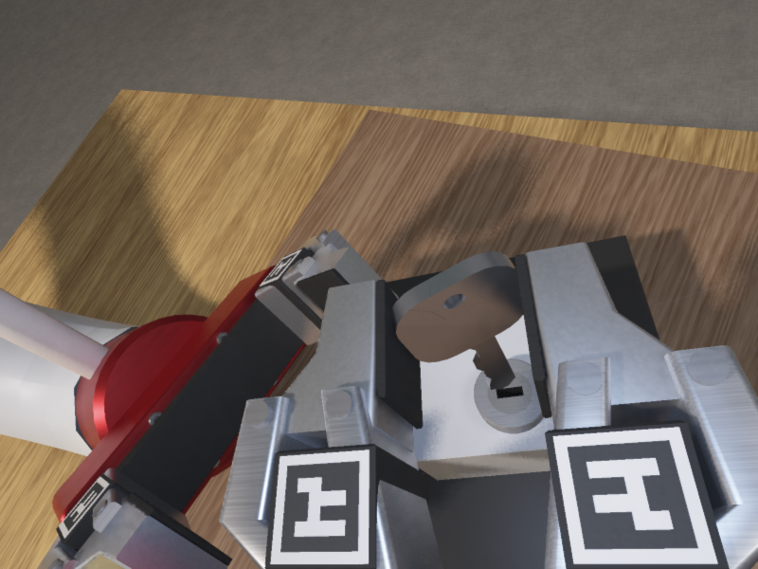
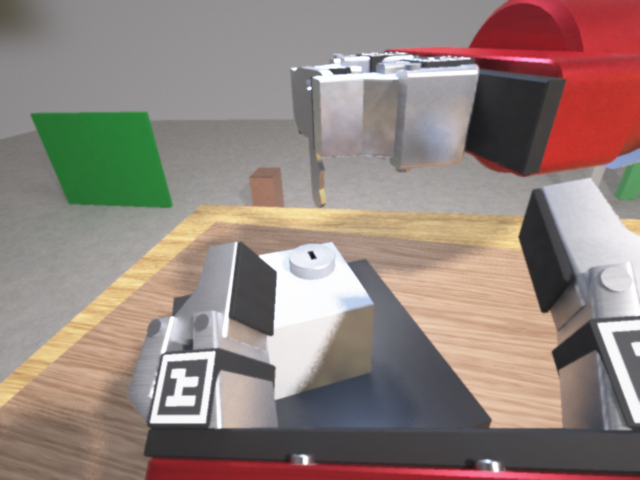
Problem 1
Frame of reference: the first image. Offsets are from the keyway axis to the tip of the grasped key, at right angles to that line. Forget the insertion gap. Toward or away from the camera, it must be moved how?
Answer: Away from the camera
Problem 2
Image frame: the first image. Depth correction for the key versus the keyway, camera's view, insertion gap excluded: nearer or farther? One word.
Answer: farther
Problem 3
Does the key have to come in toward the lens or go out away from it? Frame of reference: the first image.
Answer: out
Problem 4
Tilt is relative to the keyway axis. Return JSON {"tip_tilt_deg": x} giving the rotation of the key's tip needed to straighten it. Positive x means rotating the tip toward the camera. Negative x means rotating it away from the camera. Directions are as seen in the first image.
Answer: {"tip_tilt_deg": -2}
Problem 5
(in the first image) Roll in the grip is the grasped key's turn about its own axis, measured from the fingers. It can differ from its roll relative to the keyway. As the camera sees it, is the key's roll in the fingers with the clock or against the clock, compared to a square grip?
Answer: against the clock
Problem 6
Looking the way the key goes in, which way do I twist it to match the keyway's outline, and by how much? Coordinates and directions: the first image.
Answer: Clockwise, 19°
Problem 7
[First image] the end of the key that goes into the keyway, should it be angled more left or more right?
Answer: left
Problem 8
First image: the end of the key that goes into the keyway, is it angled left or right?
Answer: right
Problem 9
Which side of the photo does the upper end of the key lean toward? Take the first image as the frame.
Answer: The left.
